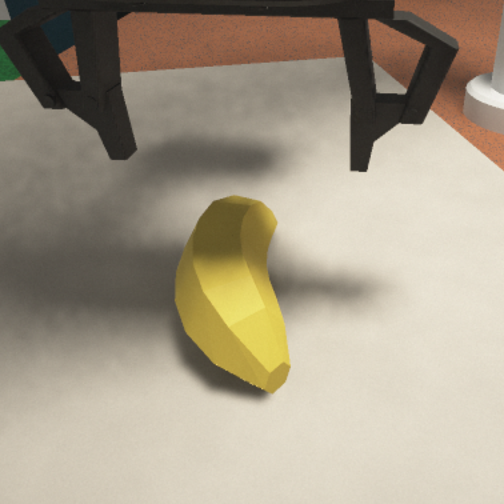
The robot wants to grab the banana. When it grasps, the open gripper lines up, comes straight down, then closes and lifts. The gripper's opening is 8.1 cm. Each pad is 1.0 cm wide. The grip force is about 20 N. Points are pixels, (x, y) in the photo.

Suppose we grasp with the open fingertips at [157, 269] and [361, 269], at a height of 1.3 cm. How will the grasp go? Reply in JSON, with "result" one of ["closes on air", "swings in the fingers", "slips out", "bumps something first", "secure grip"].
{"result": "secure grip"}
